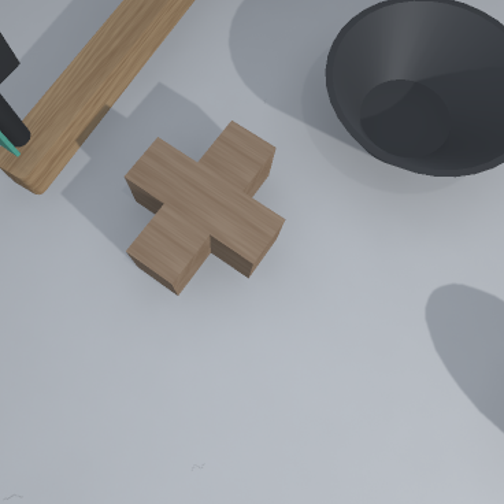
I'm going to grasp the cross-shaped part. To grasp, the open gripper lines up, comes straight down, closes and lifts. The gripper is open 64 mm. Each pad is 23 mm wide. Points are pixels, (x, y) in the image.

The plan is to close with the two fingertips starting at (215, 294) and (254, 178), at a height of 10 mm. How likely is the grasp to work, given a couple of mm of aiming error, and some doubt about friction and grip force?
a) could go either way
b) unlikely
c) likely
b
